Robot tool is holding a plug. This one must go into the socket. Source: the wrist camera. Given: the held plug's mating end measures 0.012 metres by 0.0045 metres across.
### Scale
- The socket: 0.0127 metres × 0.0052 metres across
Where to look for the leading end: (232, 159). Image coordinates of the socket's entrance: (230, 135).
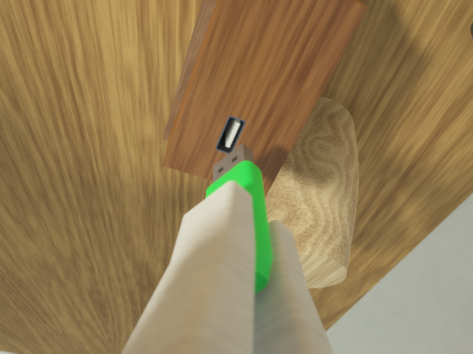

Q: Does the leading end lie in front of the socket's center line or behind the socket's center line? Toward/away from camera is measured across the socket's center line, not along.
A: in front
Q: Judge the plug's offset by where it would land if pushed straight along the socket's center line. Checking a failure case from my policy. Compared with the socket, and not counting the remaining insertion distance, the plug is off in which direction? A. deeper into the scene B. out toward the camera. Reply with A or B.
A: B
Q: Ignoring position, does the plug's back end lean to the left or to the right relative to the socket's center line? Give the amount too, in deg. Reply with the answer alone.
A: 0°
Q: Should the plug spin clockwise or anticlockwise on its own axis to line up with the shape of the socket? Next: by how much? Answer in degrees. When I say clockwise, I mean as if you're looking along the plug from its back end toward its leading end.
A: 26° anticlockwise
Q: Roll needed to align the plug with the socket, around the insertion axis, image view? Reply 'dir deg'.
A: ccw 26
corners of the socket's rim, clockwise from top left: (229, 116), (245, 121), (230, 153), (216, 148)
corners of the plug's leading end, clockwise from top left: (212, 166), (242, 141), (253, 151), (223, 175)
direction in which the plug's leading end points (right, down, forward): [-0.02, -0.56, 0.83]
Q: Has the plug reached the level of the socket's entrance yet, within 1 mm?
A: no
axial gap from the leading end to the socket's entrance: 17 mm
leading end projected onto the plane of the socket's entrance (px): (231, 131)
